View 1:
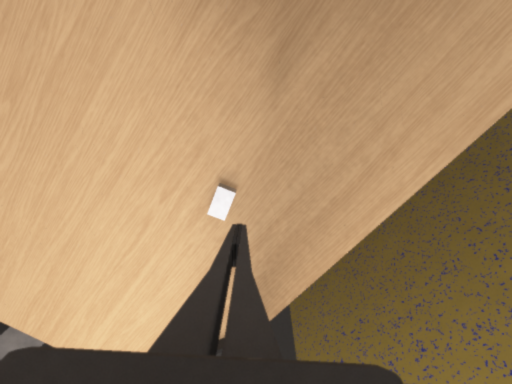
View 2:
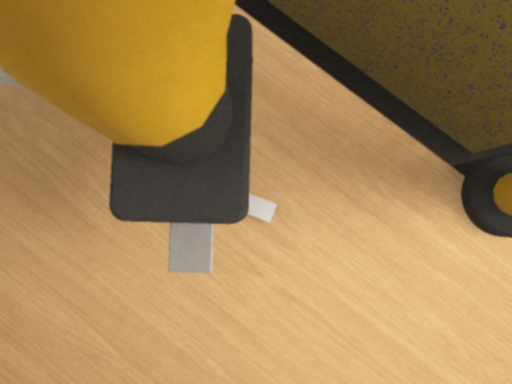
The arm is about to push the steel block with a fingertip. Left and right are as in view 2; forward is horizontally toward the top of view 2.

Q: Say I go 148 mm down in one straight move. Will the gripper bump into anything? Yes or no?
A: Yes
